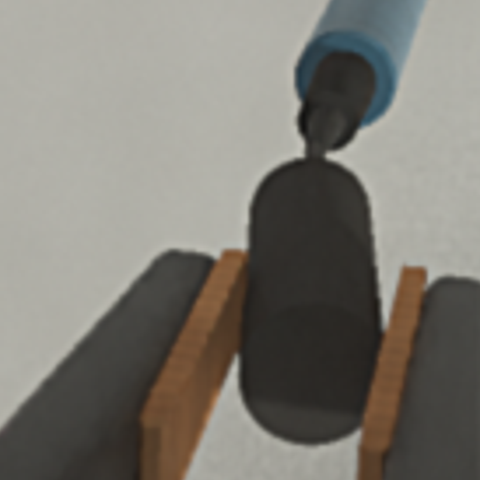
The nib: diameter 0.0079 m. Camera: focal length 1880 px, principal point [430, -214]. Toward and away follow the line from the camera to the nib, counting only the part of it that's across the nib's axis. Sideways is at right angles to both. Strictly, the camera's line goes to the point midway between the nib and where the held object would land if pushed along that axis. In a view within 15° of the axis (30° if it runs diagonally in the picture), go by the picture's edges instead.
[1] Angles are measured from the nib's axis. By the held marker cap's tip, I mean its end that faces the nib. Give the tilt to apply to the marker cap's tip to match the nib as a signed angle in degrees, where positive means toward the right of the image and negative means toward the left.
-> +8°
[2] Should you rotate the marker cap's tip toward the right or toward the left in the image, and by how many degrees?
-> Toward the right, 8°
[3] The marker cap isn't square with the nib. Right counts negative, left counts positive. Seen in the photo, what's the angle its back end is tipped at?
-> -8°
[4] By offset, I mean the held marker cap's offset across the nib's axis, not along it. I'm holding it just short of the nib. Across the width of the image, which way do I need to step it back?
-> To the left.
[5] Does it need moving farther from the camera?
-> Yes.
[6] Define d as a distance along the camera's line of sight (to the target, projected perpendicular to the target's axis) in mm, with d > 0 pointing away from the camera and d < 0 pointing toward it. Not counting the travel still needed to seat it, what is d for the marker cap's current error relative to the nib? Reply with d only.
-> -4.3
